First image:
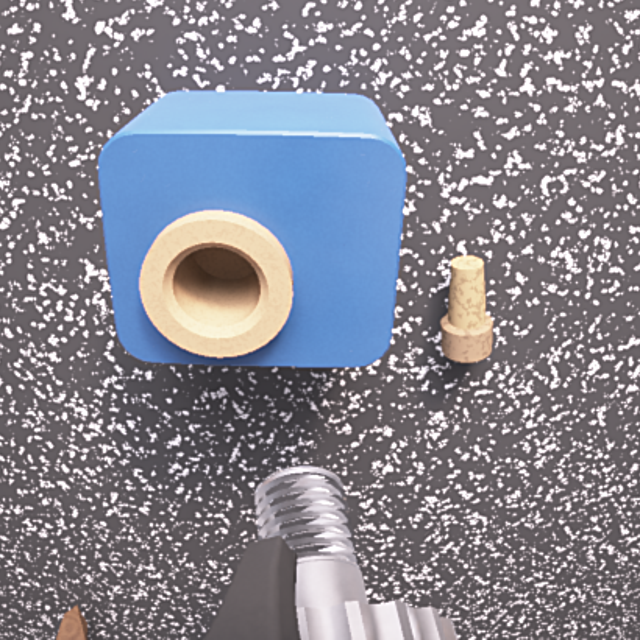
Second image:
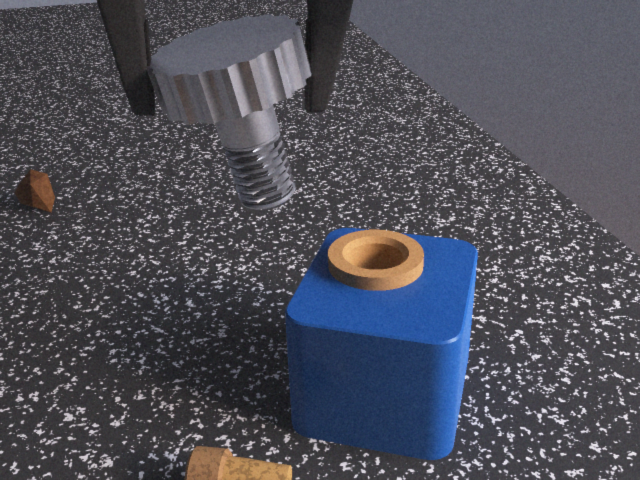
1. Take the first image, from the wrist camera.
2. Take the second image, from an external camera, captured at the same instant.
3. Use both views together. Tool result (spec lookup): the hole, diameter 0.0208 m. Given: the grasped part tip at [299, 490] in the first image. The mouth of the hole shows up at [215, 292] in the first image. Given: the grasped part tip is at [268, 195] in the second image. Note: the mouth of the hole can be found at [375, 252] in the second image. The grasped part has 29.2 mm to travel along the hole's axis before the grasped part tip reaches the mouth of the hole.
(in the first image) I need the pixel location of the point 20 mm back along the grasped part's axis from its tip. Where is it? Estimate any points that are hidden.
[311, 569]
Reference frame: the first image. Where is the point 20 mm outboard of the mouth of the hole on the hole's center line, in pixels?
[202, 338]
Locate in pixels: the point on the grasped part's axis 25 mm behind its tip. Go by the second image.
[248, 129]
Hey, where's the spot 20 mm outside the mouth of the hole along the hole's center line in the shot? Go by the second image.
[376, 204]
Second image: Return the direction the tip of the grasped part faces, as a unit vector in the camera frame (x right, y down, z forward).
[0.22, 0.81, 0.54]
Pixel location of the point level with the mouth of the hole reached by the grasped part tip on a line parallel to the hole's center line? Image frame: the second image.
[273, 268]
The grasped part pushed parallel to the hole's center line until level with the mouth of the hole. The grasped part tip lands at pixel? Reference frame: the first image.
[299, 409]
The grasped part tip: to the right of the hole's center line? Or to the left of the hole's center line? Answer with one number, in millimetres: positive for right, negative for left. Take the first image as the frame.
+23.6
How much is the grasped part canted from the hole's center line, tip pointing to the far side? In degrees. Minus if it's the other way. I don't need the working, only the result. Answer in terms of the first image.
-8.5
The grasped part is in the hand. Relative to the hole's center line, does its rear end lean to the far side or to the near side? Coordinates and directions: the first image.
Far side
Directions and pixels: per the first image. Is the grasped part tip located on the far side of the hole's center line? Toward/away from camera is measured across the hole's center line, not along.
Yes
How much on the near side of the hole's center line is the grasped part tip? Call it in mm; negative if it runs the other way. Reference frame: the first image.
-30.8
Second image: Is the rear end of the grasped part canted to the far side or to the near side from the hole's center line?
Near side
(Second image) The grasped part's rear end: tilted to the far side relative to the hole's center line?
No
